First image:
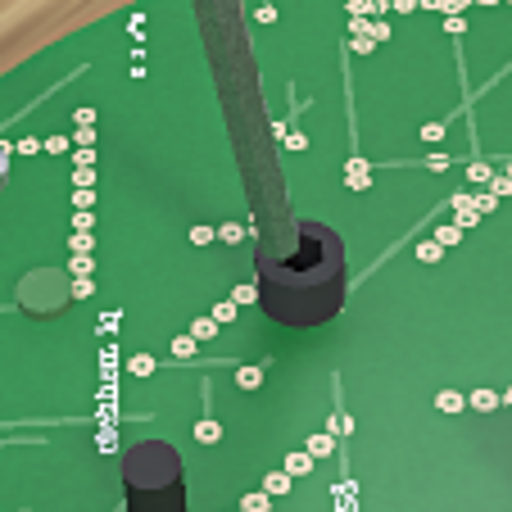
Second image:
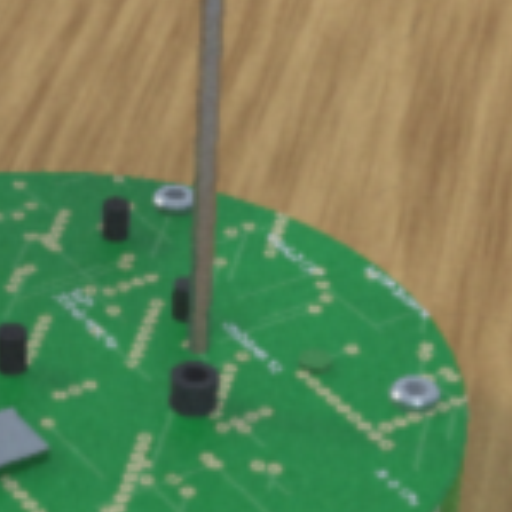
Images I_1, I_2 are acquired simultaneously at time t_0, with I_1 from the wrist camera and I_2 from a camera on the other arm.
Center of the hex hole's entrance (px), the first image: [299, 252]
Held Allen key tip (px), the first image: [280, 244]
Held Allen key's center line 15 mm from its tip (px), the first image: [251, 131]
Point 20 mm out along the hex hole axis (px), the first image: [292, 63]
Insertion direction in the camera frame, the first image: [0.12, 0.66, 0.74]
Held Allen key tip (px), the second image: [198, 350]
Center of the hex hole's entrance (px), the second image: [194, 374]
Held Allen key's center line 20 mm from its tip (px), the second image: [203, 216]
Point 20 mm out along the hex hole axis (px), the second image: [199, 254]
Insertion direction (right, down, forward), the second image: [0.01, 0.83, 0.55]
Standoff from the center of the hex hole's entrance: 3 mm
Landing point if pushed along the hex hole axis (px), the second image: [197, 366]
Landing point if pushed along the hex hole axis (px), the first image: [281, 267]

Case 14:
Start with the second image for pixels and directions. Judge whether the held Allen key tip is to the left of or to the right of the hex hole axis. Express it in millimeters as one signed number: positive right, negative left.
0

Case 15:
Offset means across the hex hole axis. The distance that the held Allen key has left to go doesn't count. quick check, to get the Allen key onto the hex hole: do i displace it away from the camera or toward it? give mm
toward the camera, 2 mm

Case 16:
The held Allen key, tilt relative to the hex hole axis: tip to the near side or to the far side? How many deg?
11° to the near side

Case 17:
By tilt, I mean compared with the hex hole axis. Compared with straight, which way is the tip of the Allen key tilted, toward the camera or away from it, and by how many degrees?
Toward the camera, 11°

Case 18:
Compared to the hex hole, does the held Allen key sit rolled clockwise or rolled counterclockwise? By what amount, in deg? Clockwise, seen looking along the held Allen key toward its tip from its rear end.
Hard to tell from this view: somewhere between 6° clockwise and 24° counterclockwise. I'd look again from closer, or from another side.

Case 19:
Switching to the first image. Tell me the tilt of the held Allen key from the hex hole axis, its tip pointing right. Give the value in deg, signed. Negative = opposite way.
+6

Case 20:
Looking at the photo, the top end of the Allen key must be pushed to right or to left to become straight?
right
